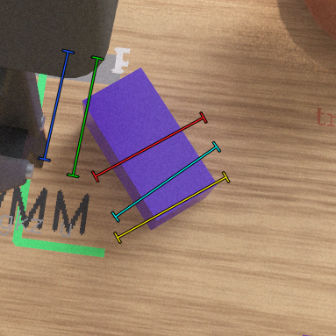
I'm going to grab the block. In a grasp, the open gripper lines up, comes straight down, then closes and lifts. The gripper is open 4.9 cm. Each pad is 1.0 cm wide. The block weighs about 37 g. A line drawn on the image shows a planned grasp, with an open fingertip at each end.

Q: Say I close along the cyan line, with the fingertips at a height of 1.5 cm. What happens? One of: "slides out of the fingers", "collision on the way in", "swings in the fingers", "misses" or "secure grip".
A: secure grip
